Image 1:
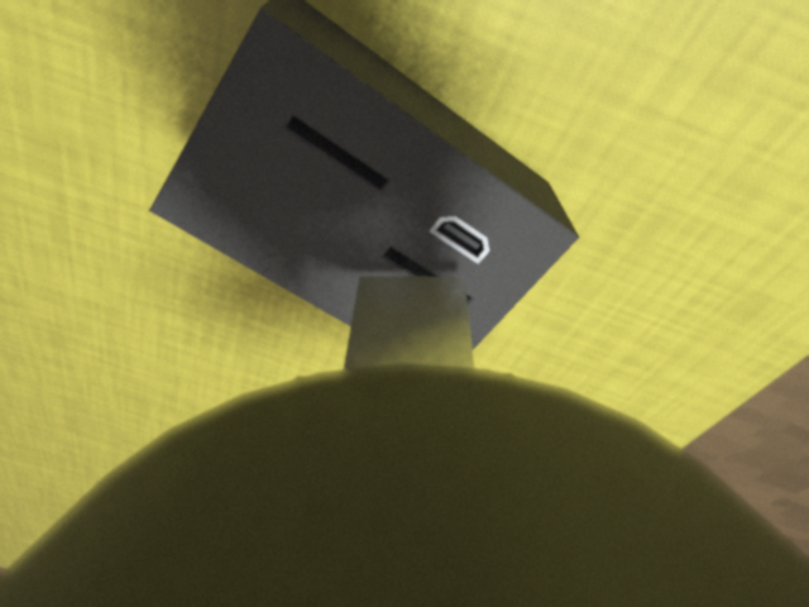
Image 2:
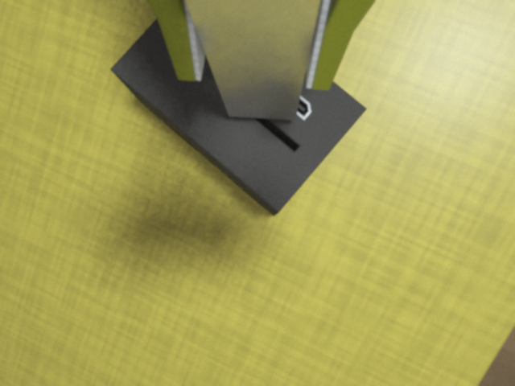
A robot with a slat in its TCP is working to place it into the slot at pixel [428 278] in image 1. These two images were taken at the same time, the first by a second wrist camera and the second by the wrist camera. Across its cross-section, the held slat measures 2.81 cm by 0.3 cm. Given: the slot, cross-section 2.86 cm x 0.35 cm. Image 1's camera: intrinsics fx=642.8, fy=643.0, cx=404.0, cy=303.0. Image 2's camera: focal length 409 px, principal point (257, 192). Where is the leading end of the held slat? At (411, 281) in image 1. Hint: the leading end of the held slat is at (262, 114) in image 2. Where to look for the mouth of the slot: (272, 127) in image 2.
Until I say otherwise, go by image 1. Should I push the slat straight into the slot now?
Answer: Not yet. Tilt the slat's back end 2.2° right, pivoting on its tip. Turn it 36.5° clockwise, as seen from its back end. Move the slat 4.6 mm right and 3.6 mm to the far side. Then slide it straight in.
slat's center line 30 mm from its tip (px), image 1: (409, 345)
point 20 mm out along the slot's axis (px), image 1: (431, 316)
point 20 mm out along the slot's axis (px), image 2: (274, 115)
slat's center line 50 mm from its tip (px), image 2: (258, 67)
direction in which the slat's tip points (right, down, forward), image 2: [0.04, 0.09, 0.99]
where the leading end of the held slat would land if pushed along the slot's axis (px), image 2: (262, 119)
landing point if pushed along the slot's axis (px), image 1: (411, 267)
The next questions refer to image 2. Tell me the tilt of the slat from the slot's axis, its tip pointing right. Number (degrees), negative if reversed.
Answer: +2.2
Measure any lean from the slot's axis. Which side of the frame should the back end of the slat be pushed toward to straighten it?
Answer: Right
